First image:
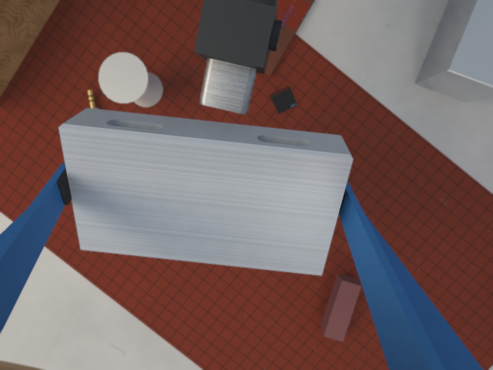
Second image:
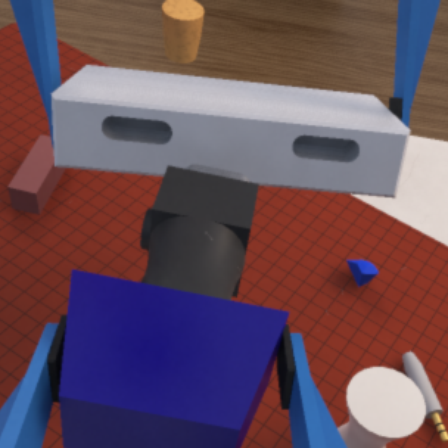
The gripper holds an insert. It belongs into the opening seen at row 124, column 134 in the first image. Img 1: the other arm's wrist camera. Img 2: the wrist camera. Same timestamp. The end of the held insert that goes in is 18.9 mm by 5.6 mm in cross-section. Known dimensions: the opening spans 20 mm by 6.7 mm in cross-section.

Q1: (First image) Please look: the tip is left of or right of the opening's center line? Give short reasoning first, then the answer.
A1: Tip at [223, 109], opening at [134, 124]
Gap along the axis ≈ 6.2 mm
Pushed straight in, it lands at [222, 124]
Its miss has a component of 87.7 px right
Scale that way ≈ 2.71 px/mm
Offset = 87.7 / 2.71 = 32.4 mm
Answer: right
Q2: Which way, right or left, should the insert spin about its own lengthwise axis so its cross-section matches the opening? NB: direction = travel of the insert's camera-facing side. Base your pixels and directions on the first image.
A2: right
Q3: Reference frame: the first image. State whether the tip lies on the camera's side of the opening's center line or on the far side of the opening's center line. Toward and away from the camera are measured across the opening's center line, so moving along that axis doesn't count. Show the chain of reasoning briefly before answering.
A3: The first image: tip at [223, 109], opening at [134, 124]
The second image: tip at [217, 176], opening at [326, 148]
Let g be the gap along the axis, d the offset away from the first image's camera, and s the offset to the right in the first image
s ≈ 32.3 mm
In the first image it looks 5.1 mm out along the axis: 0.94 g + 0.35 d - 0.05 s = 5.1
In the second image it looks -8.6 mm out along the axis: 0.28 g + 0.88 d - 0.38 s = -8.6
Solving: g = 6.3 mm, d = 2.2 mm
Answer: far side
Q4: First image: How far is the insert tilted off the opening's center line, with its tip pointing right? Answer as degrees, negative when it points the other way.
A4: -10
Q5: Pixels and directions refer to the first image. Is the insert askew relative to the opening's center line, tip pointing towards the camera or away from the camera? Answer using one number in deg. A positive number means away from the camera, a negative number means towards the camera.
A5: -15
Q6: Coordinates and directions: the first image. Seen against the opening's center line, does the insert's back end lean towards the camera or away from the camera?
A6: away
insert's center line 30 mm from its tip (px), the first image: [240, 26]
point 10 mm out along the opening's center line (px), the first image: [132, 97]
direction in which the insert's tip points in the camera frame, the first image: [-0.22, 0.95, 0.21]
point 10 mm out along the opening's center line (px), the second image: [330, 158]
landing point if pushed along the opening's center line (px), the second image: [217, 170]
